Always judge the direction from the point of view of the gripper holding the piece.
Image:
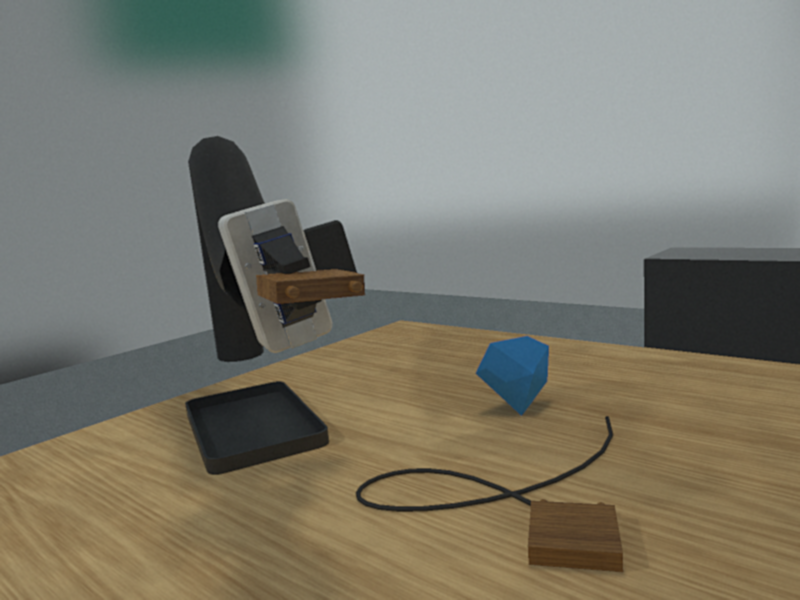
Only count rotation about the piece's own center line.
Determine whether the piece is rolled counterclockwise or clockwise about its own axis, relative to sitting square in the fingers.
Counterclockwise
